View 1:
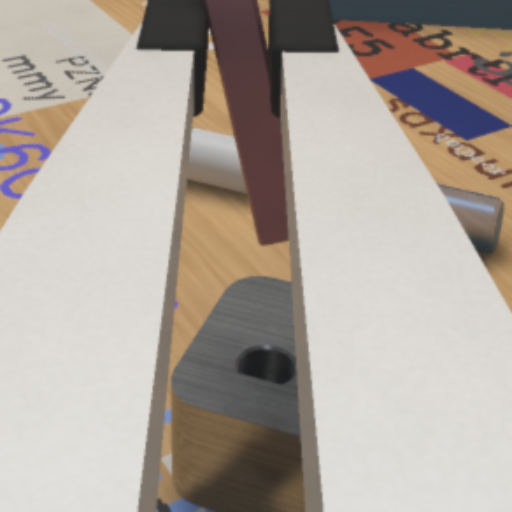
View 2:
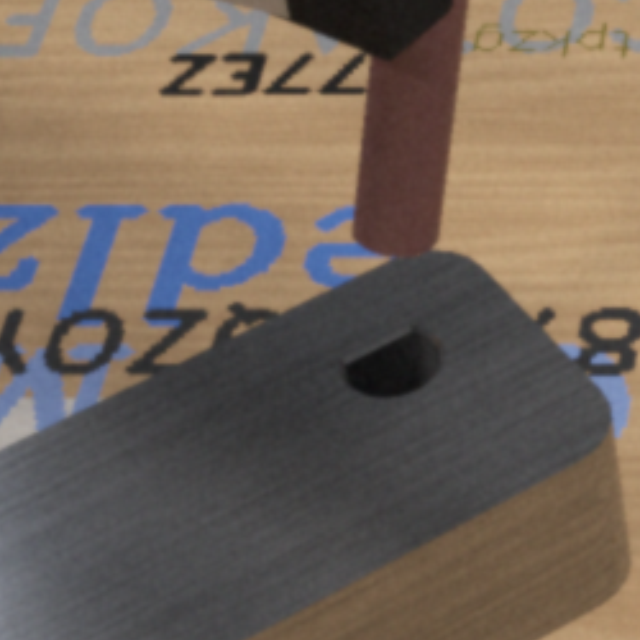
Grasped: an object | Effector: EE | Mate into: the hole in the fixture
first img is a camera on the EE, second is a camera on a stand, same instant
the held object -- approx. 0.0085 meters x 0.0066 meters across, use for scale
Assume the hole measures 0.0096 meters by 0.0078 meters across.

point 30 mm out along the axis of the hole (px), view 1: [271, 212]

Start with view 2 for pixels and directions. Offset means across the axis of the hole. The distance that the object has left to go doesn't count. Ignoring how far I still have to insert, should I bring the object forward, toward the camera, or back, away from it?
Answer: I should bring it back.

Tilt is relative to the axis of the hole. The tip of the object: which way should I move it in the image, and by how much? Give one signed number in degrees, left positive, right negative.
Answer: -14°

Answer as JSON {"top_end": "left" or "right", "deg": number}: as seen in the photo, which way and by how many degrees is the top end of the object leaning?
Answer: {"top_end": "right", "deg": 14}
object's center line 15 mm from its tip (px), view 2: [410, 99]

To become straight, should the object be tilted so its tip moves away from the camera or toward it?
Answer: It should be tilted so its tip moves away from the camera.

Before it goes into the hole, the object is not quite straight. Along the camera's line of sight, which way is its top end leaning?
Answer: Away from the camera
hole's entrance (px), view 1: [266, 365]
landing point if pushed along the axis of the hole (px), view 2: [425, 396]
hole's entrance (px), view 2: [392, 360]
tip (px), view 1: [282, 235]
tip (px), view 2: [394, 232]
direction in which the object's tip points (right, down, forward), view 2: [-0.16, 0.85, 0.50]
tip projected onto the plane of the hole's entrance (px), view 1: [278, 341]

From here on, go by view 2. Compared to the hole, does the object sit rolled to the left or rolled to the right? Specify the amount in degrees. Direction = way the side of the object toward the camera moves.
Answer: right, 21°

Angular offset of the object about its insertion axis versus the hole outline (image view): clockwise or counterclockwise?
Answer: counterclockwise
